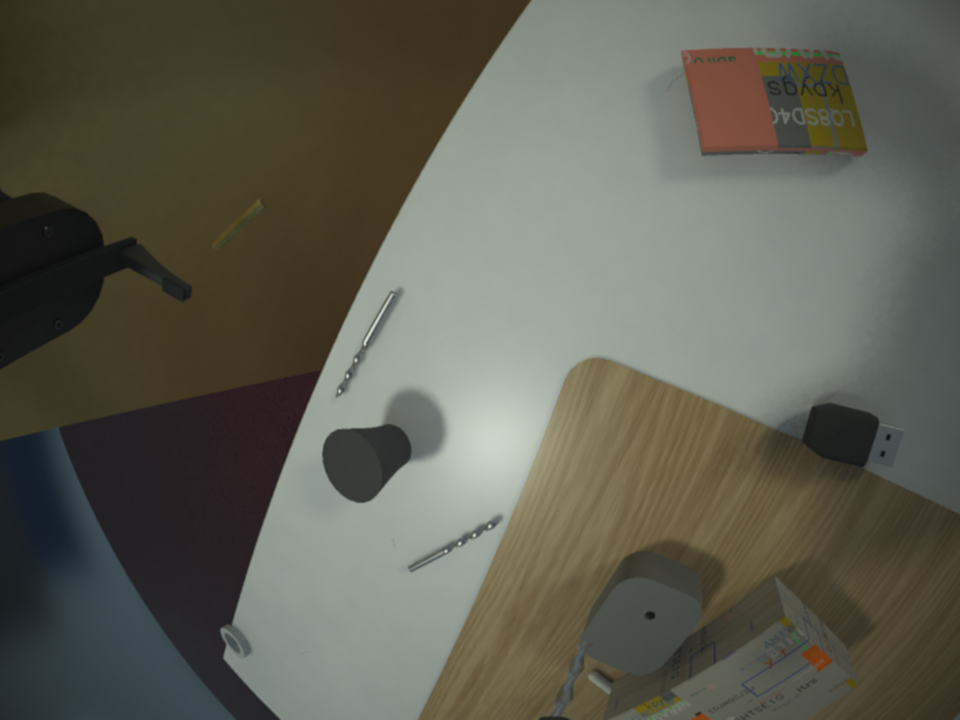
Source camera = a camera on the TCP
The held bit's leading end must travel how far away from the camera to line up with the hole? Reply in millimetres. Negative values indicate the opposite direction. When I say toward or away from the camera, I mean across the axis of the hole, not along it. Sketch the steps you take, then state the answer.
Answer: Leading end at [585, 643], hole at [650, 615]
Gap along the axis ≈ 44.6 mm
Pushed straight in, it lands at [616, 544]
Its miss has a component of 66.5 px towards the camera
Scale that way ≈ 2.57 px/mm
Offset = 66.5 / 2.57 = 25.9 mm
Answer: 25.9
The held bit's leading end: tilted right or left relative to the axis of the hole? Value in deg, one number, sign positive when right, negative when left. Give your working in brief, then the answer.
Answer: Leading end at [585, 643]
10 mm back along its center line: [573, 676]
If it were straight, that would be at [573, 675]
The difference has a component of 0.6 px left
At about 4.99 px/mm, that's 0.6 / 4.99 = 0.1 mm
Its back end leans asin(0.1 / 10) = 1° that way, so its leading end points right
Answer: 1
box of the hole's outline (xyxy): [644, 611, 655, 619]
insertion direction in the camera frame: [0.41, -0.12, 0.90]
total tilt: 2°
